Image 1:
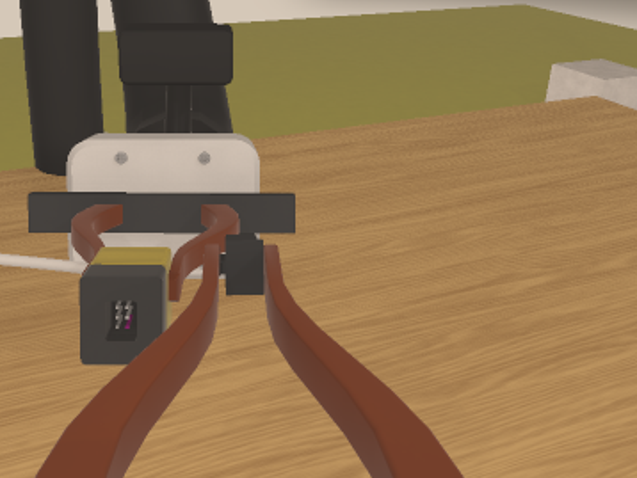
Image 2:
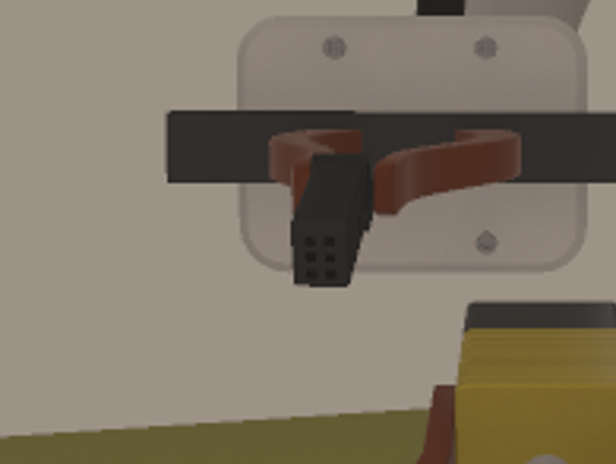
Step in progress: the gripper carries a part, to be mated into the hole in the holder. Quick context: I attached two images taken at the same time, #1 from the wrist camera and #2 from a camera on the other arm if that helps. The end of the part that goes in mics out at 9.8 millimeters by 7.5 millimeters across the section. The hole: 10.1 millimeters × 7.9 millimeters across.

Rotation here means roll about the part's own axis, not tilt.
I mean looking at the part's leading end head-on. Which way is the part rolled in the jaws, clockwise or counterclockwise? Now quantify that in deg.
clockwise, 1°
